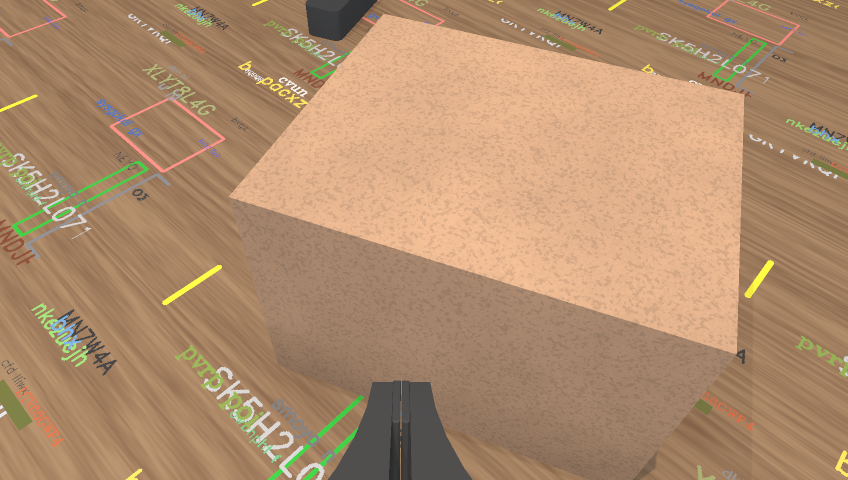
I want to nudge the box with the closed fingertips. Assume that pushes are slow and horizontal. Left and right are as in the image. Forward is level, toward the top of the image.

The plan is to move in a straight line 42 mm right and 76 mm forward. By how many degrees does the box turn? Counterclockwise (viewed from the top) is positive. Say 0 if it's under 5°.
18

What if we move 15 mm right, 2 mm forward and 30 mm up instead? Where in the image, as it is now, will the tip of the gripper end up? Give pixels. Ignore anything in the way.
[482, 326]

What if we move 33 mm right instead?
[550, 411]

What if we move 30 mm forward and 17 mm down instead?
[403, 333]
